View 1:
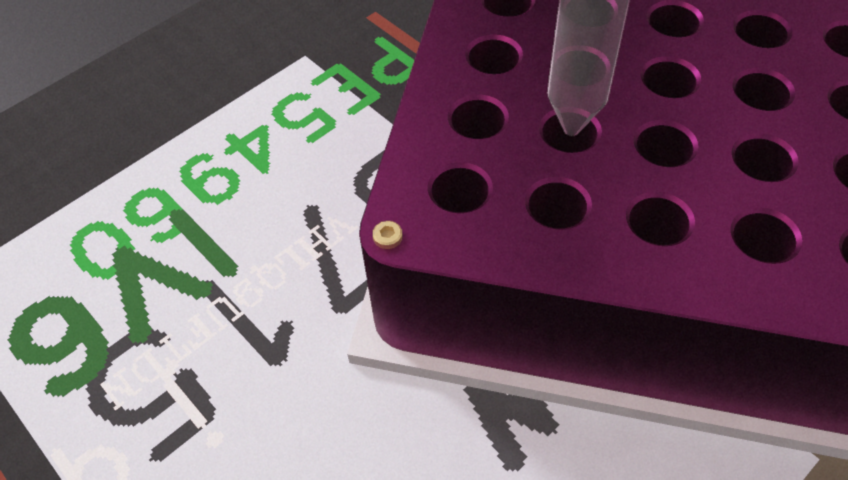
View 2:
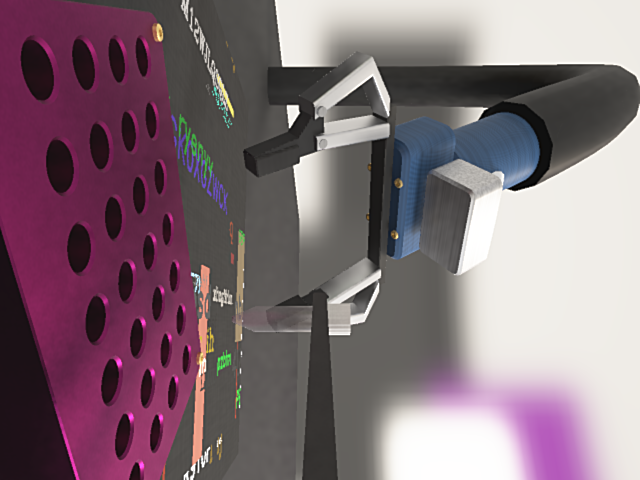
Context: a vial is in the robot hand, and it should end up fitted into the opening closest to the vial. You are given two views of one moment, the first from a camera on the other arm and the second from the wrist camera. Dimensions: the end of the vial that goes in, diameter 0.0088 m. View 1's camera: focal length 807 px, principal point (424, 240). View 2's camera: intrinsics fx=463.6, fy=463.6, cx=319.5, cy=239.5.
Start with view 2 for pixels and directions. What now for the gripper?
It's lined up and straight, so push it straight in.
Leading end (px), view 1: (571, 130)
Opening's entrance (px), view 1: (558, 202)
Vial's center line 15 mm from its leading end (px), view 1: (584, 56)
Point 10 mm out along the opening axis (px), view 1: (564, 165)
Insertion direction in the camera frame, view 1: [0.03, 0.57, 0.82]
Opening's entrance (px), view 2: (181, 319)
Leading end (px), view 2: (232, 319)
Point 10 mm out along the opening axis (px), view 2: (209, 319)
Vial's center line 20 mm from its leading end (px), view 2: (289, 319)
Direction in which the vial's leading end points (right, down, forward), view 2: [-1.00, 0.00, 0.00]
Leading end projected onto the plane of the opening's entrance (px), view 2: (181, 319)
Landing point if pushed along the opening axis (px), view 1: (559, 202)
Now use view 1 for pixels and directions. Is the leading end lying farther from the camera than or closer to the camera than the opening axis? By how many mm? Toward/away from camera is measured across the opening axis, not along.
0.1 mm farther
